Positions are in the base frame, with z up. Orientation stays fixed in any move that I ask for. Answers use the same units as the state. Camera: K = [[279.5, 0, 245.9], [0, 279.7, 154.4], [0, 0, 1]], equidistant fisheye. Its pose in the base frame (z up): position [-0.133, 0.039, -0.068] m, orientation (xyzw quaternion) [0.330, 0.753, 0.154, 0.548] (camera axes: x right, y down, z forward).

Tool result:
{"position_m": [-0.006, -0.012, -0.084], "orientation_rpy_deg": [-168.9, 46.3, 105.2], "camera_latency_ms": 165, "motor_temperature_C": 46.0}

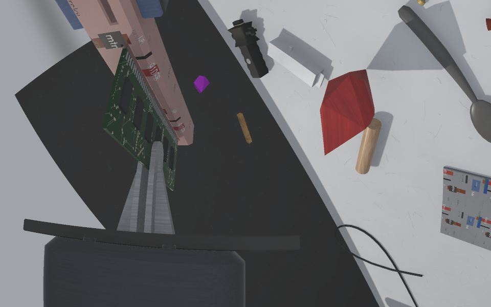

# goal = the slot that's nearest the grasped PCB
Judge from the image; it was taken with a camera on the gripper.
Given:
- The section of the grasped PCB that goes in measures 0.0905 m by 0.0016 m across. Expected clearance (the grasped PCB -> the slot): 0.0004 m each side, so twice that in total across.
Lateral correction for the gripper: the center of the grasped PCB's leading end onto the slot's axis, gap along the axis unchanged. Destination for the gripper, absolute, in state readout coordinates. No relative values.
[-0.006, -0.012, -0.084]
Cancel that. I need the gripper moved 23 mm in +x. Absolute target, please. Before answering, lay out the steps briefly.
Now at [-0.006, -0.012, -0.084]
Move by [0.023, 0.000, 0.000]
x: -0.006 + 0.023 = 0.017
y: -0.012 + 0.000 = -0.012
z: -0.084 + 0.000 = -0.084
=> [0.017, -0.012, -0.084]
